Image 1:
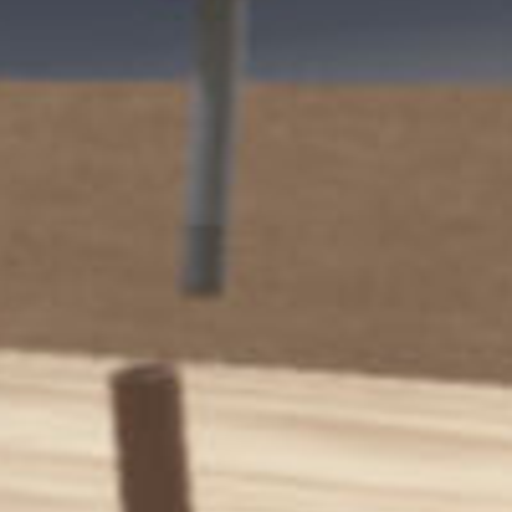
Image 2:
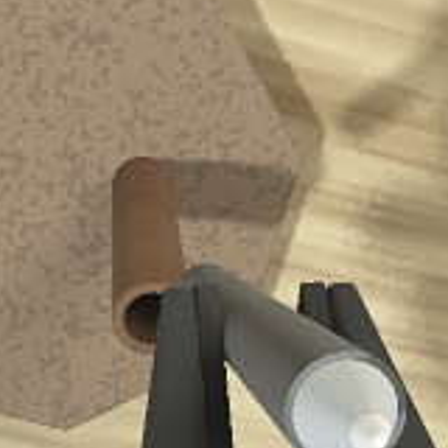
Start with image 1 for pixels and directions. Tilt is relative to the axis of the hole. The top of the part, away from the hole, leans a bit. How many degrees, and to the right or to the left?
9° to the right
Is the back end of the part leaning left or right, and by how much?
Right, 9°
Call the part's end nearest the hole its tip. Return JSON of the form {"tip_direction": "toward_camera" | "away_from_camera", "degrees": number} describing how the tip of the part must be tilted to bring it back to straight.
{"tip_direction": "away_from_camera", "degrees": 16}
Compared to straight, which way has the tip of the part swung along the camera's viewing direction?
Toward the camera
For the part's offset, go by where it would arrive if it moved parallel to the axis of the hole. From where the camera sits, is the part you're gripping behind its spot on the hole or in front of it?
Behind
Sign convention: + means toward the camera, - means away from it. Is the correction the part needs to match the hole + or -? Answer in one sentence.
The correction is +.
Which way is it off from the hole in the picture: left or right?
Right
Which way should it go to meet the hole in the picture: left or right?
Left
